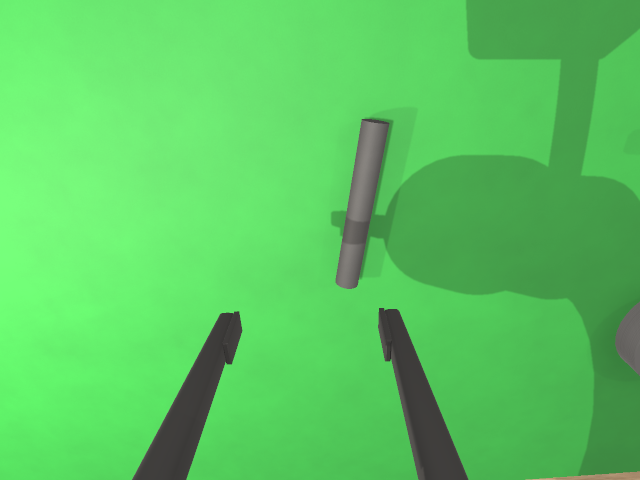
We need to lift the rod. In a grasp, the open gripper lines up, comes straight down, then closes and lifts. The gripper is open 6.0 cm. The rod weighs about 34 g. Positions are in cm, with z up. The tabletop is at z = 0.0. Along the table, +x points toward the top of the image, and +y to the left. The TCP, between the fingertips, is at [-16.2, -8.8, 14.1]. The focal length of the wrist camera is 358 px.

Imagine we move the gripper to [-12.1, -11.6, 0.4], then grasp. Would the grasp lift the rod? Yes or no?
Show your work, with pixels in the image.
Open fingertips: [312, 156] and [395, 153]
Their height above the table: 0.4 cm
Way in: clear.
The fingers overlap it by 1.5 cm from their tips.
Width at the pads: 1.9 cm
Once gripped, the pads press on it head-on.
Weight: about 34 g
Center of mass: [359, 210], 4.2 cm horizontally from the middle of where it's gripped
The pads can hold that.
Answer: Yes
